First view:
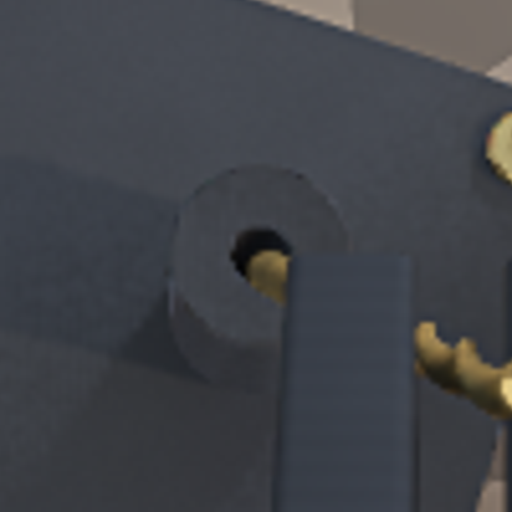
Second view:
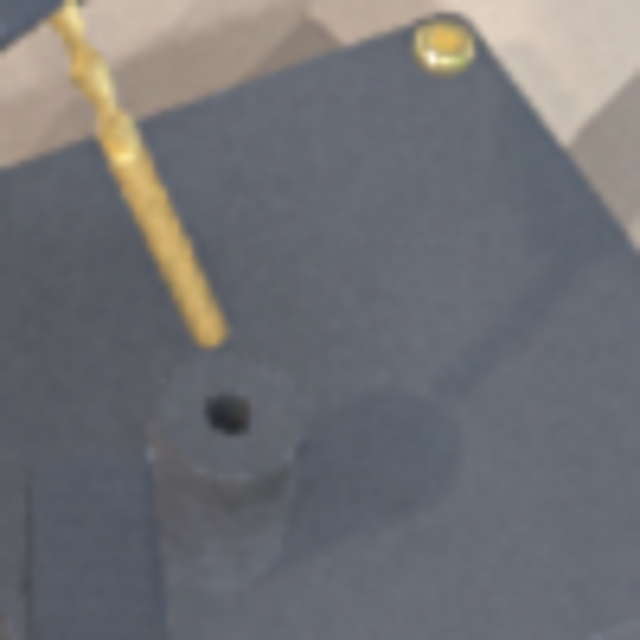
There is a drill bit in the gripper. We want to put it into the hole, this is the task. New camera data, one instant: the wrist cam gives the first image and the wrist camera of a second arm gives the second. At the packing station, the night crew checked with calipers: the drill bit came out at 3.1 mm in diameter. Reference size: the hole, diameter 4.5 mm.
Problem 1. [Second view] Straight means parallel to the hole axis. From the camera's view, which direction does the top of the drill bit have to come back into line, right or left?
Right
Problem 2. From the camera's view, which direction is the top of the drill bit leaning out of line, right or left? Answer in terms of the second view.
Left
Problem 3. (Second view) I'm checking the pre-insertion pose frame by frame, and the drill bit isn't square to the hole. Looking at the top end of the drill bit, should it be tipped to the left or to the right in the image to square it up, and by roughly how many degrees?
To the right, about 22°
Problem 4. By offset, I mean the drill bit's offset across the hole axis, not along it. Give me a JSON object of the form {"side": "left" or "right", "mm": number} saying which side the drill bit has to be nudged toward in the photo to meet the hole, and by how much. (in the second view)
{"side": "right", "mm": 3}
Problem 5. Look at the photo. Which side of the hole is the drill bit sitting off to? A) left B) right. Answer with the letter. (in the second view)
A
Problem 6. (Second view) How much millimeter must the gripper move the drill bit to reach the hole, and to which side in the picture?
3 mm to the right
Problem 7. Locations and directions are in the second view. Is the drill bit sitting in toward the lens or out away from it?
out
